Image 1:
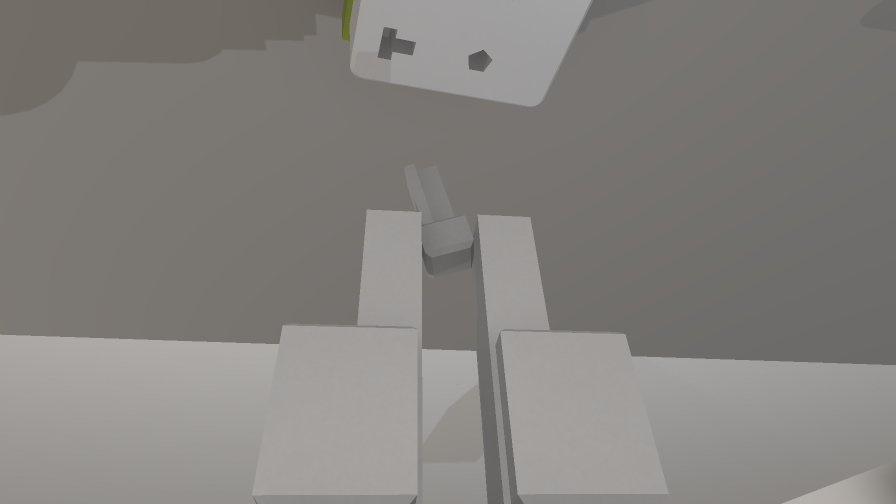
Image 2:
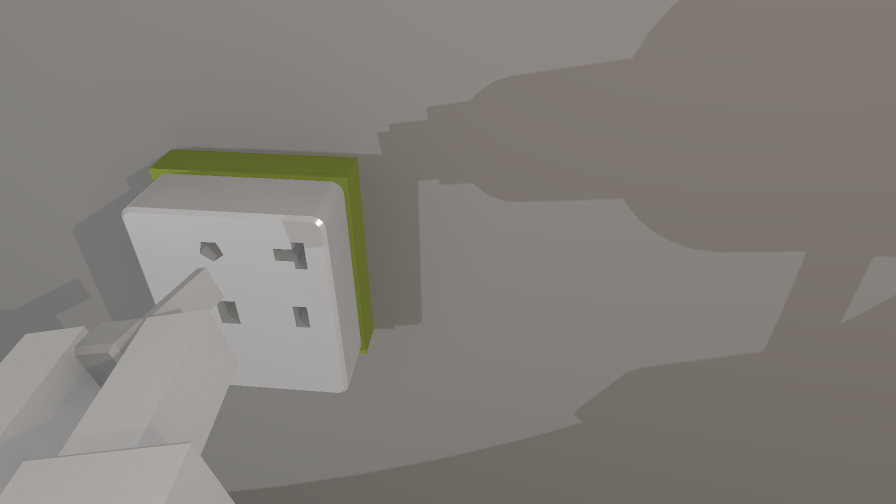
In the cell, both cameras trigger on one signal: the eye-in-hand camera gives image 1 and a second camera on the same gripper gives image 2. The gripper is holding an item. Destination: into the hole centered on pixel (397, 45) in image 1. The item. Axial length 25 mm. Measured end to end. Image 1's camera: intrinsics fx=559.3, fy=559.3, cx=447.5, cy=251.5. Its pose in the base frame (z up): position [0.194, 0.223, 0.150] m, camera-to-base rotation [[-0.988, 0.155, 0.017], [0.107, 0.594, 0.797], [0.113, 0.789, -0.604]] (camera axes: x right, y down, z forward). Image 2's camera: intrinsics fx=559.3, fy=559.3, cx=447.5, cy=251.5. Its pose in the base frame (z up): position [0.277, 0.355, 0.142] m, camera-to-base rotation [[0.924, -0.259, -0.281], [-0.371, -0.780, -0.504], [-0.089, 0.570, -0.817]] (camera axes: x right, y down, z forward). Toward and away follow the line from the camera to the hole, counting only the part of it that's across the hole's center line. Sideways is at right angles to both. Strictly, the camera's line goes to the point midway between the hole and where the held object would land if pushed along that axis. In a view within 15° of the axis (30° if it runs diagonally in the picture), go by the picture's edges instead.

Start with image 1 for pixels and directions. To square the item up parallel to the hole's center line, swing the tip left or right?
right
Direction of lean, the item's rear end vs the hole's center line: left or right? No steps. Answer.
right
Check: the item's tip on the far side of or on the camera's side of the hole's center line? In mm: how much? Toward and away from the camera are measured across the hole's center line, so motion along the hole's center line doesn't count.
14.1 mm to the far side
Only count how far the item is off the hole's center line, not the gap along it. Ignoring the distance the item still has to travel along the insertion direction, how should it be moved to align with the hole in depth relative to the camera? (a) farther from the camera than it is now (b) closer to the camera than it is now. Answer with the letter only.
b
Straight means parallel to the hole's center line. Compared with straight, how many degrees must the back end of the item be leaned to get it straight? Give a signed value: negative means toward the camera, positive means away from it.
-5°
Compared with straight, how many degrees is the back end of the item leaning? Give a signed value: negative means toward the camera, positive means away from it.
+5°
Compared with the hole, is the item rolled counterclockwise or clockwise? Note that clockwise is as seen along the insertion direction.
counterclockwise
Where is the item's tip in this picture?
(421, 173)
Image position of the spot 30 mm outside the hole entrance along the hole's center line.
(406, 129)
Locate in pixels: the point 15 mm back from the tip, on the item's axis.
(439, 225)
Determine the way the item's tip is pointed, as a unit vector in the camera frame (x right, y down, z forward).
[-0.27, -0.81, 0.52]
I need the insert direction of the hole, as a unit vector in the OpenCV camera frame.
[-0.11, -0.79, 0.60]
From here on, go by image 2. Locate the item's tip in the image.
(201, 284)
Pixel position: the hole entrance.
(289, 255)
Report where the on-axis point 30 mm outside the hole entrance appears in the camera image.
(243, 338)
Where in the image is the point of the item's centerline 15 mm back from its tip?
(148, 333)
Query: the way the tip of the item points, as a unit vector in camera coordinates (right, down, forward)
[0.26, -0.53, 0.81]
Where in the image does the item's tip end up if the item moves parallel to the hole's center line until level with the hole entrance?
(255, 210)
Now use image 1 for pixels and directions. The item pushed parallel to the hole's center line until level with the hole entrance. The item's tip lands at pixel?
(411, 94)
